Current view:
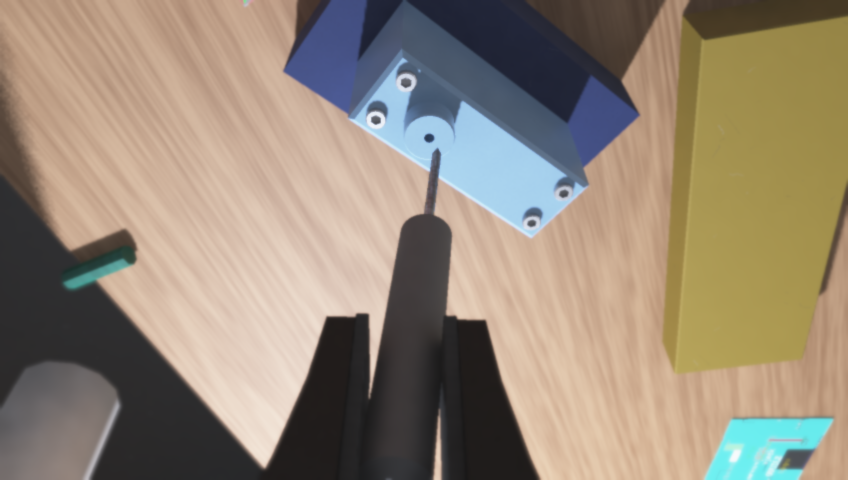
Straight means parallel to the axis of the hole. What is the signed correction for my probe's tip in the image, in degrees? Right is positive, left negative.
-4.7°
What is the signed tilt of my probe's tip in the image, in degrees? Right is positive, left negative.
4.7°
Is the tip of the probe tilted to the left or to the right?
The tip is tilted to the right.
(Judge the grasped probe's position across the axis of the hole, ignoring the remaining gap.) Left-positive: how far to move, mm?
2.0 mm
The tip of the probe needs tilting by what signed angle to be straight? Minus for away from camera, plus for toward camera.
+2.9°
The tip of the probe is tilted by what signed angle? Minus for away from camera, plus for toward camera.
-2.9°
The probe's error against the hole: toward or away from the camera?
Toward
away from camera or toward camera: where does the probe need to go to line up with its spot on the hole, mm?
away from camera, 2.9 mm
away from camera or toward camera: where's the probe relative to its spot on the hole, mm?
toward camera, 2.9 mm
